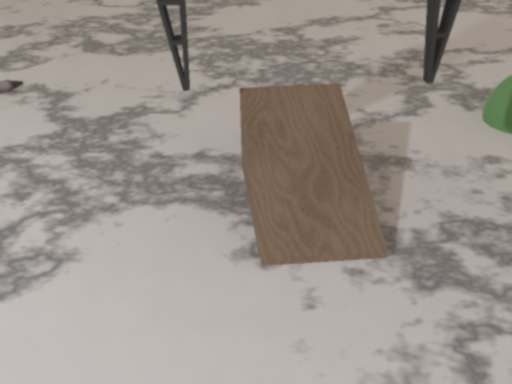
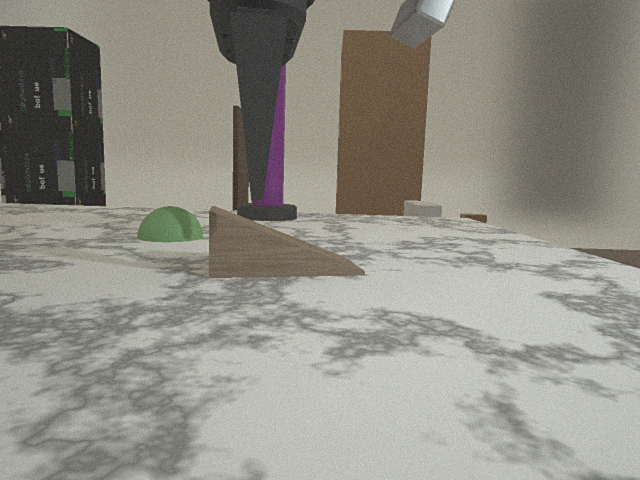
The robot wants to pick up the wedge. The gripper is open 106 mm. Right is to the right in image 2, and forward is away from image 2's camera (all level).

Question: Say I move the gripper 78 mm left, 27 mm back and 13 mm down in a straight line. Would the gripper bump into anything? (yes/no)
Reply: no
